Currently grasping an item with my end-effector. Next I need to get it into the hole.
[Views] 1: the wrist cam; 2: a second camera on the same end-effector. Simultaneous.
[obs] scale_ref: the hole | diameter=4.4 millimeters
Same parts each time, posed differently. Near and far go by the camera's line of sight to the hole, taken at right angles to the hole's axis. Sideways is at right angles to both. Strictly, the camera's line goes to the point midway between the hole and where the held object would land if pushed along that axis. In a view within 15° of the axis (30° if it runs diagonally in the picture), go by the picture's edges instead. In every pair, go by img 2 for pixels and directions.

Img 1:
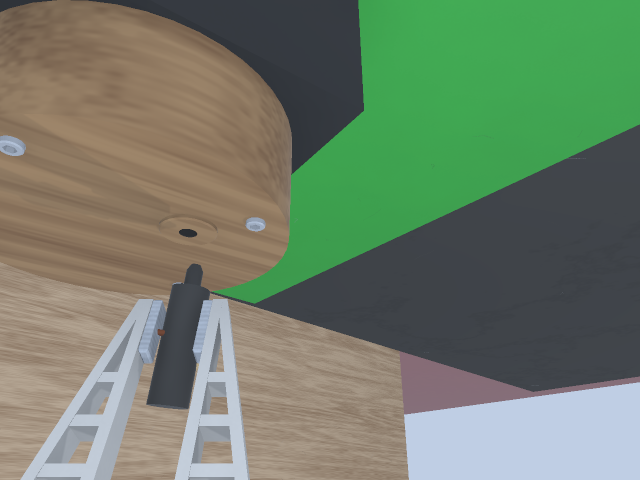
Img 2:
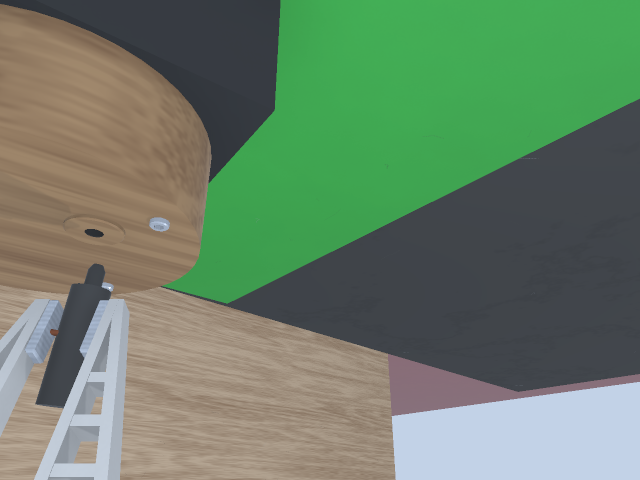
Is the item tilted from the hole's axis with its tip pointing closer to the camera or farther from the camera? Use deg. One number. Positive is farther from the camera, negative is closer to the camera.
-6

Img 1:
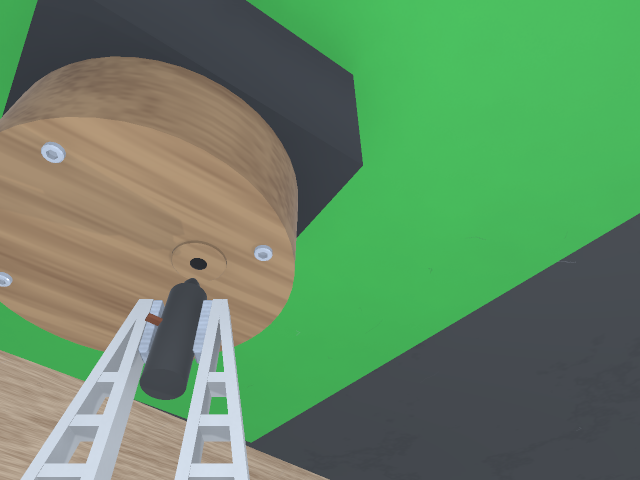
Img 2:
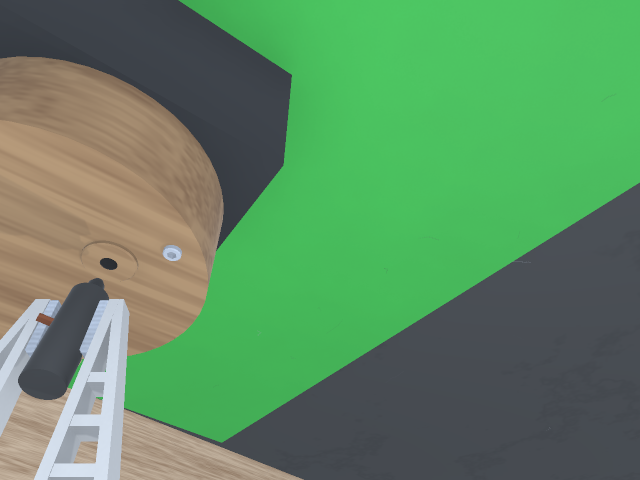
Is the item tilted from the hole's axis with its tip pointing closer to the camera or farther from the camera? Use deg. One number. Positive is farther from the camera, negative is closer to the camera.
9

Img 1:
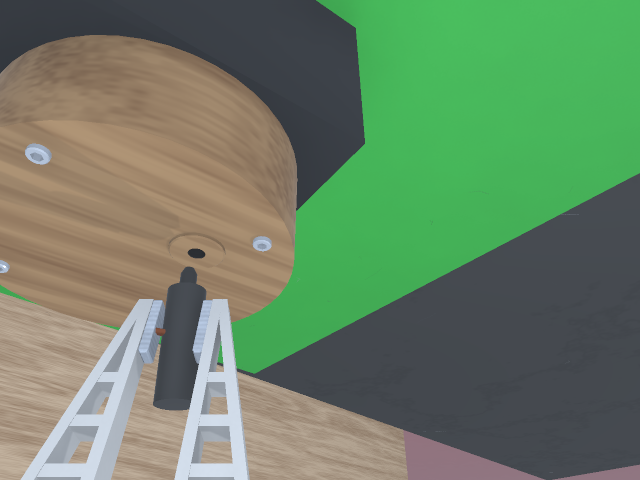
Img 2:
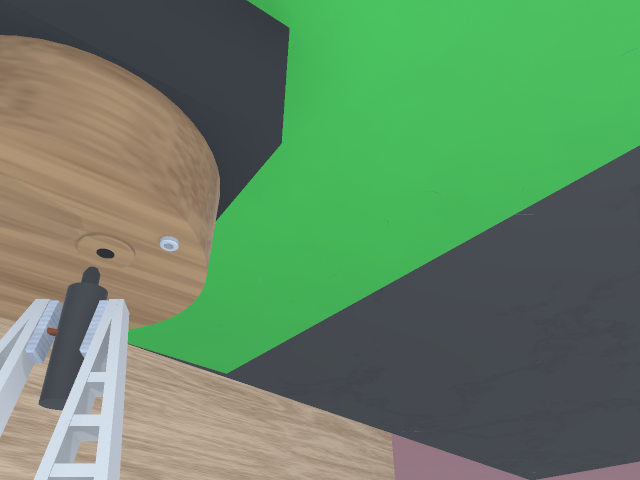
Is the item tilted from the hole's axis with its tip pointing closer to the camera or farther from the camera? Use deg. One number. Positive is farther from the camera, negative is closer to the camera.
-2
